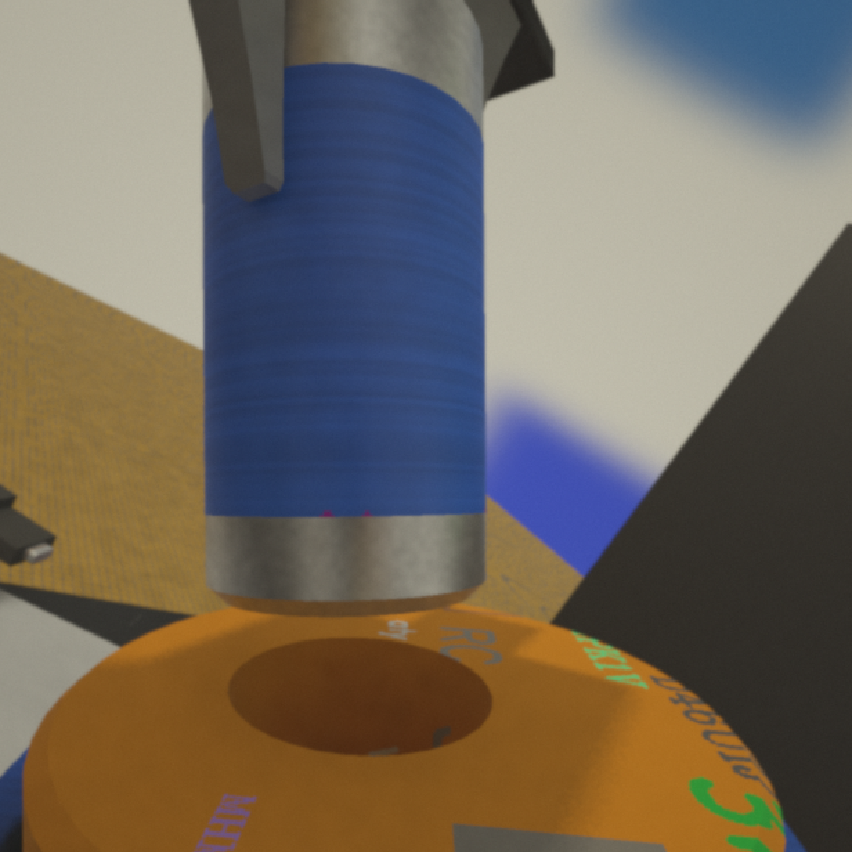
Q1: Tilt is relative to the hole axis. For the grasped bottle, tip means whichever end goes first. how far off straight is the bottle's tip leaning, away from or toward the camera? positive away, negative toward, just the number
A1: -7°
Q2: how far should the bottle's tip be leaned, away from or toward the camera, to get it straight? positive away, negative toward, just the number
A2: +7°
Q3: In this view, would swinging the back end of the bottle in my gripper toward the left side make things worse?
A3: Yes
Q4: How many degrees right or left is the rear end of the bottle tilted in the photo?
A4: 4° left.
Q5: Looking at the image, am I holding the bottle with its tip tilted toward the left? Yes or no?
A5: No
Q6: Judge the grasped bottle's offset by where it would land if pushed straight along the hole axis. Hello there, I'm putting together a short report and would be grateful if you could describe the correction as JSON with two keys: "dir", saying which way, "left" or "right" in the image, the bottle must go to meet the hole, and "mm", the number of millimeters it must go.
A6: {"dir": "right", "mm": 2.5}
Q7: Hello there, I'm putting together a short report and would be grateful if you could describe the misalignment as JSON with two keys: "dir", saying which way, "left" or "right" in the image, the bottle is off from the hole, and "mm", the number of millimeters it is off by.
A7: {"dir": "left", "mm": 2.5}
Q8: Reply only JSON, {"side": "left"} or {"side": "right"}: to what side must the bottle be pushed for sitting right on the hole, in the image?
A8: {"side": "right"}
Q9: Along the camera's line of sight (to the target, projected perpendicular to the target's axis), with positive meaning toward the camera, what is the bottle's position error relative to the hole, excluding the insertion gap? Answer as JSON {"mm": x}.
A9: {"mm": 4.6}
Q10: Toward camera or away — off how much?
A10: 4.6 mm toward the camera.
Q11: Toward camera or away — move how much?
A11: 4.6 mm away from the camera.
